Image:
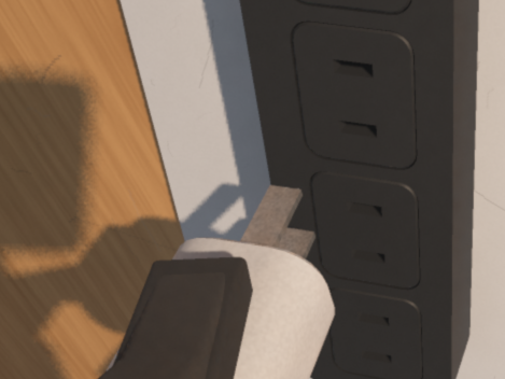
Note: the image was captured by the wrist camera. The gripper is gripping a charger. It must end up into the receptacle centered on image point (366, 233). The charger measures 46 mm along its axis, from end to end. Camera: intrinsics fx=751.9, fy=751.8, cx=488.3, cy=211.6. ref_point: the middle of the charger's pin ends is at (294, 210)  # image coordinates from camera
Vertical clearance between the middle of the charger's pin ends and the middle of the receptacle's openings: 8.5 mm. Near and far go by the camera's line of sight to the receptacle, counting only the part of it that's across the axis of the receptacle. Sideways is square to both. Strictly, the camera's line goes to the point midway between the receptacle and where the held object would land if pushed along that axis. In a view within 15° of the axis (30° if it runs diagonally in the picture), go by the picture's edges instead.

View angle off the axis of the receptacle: 43°
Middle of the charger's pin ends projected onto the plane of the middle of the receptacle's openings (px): (310, 186)
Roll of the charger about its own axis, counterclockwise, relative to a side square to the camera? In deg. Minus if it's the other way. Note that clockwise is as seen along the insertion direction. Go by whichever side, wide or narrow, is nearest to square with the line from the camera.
28
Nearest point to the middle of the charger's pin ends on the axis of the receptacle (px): (352, 258)
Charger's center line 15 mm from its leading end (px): (264, 270)
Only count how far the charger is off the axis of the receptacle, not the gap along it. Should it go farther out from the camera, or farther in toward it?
Farther out from the camera, 3.2 mm.
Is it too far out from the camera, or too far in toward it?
Too far in toward the camera, 3.2 mm.
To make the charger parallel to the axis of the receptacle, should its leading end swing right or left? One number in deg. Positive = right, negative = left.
7
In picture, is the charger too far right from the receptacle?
No
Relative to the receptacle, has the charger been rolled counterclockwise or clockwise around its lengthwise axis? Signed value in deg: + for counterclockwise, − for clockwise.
1
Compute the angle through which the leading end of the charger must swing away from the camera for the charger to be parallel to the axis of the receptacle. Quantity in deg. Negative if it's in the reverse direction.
11
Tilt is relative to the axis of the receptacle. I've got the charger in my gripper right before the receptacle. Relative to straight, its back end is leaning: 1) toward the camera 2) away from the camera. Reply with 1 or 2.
2
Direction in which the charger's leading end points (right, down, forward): [0.20, -0.75, 0.63]
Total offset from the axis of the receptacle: 15.2 mm
